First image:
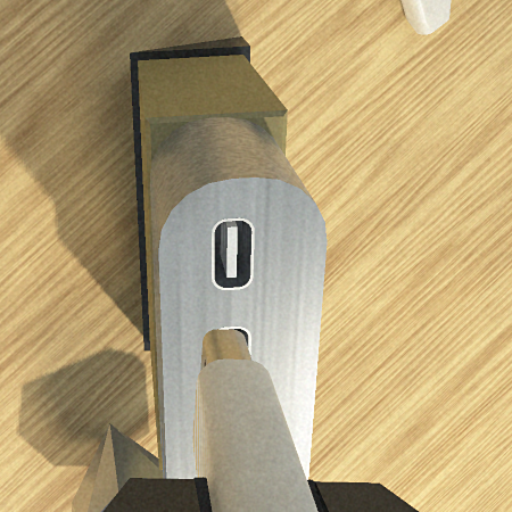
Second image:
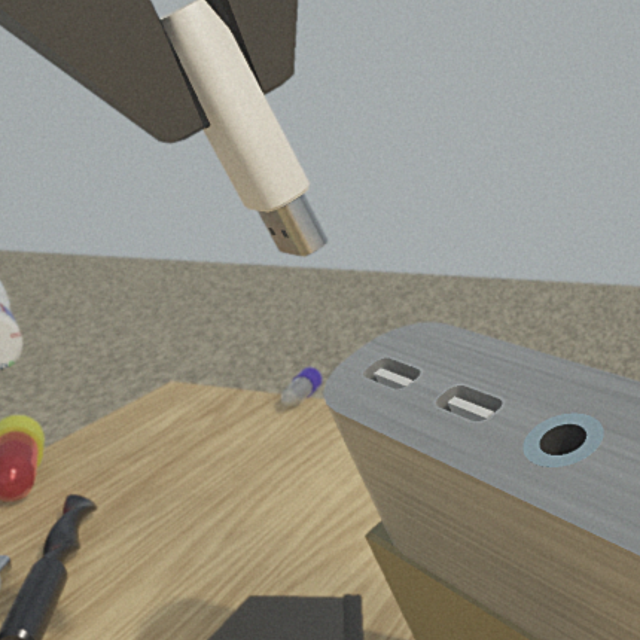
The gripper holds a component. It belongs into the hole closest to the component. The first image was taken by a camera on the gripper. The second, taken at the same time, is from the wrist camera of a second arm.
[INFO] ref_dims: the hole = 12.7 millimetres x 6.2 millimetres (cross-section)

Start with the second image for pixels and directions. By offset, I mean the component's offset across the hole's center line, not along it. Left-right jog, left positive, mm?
-5 mm

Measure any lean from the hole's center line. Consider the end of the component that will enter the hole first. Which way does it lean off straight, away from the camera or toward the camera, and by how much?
Toward the camera, 5°

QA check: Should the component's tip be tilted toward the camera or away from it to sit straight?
The tip should be tilted 5° away from the camera.

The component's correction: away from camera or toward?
Away from the camera.

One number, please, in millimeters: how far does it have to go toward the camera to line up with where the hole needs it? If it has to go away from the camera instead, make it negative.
-3 mm

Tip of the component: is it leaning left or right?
Right.

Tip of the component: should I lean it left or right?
Left.

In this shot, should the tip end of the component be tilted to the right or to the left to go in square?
It should be tilted to the left.
